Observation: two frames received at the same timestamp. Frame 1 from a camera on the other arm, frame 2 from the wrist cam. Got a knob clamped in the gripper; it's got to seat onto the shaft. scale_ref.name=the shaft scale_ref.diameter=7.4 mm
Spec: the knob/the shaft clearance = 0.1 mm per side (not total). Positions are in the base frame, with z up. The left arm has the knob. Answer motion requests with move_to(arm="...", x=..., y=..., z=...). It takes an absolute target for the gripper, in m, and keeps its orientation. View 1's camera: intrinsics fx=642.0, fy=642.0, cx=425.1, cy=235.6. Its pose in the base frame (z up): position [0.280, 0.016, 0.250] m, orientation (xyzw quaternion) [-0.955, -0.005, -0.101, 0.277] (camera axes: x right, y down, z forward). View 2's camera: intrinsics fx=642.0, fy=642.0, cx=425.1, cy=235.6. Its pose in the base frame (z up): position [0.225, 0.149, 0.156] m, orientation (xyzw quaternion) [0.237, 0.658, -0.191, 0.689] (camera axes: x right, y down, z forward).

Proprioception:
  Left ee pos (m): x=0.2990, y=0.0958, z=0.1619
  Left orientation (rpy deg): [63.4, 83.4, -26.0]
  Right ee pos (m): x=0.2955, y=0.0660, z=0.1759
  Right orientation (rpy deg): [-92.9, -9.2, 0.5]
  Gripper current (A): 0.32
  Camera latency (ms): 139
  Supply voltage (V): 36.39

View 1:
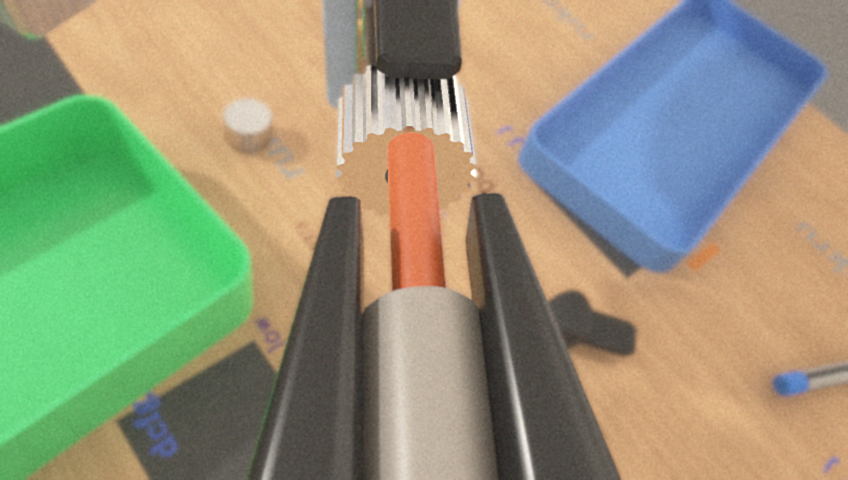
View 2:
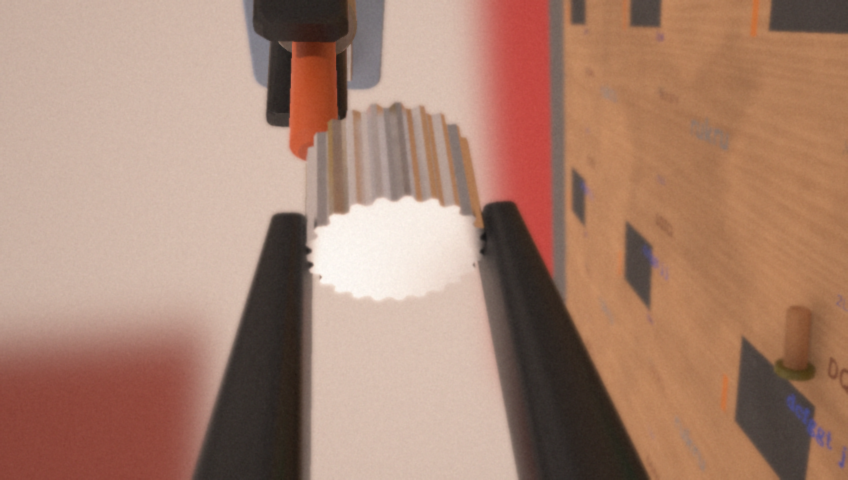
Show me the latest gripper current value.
0.32 A

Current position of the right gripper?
x=0.2955, y=0.0660, z=0.1759

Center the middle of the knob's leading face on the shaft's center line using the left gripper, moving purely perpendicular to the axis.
move_to(arm="left", x=0.2975, y=0.0964, z=0.1730)
